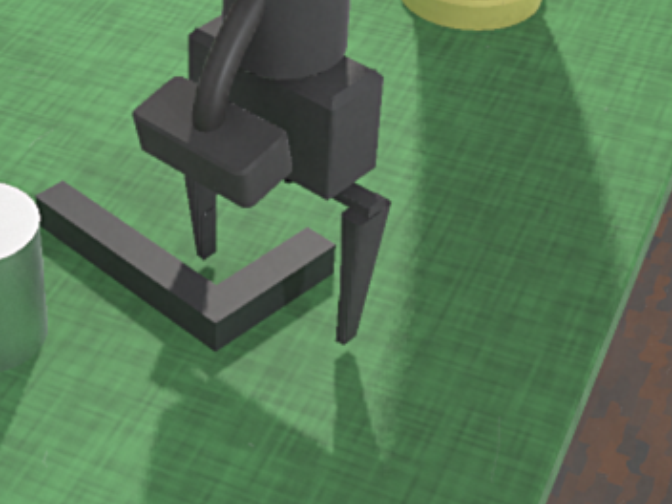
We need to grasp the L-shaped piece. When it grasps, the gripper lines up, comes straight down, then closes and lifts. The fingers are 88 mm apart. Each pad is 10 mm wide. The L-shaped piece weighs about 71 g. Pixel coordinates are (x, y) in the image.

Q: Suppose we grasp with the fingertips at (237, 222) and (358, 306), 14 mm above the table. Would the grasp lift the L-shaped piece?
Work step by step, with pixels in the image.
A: Way in: clear.
The fingers overlap it by 6 mm from their tips.
Width at the pads: 19 mm
Once gripped, the pads press on it head-on.
Weight: about 71 g
Center of mass: (180, 267), 58 mm horizontally from the middle of where it's gripped
The pads can hold that.
Answer: Yes
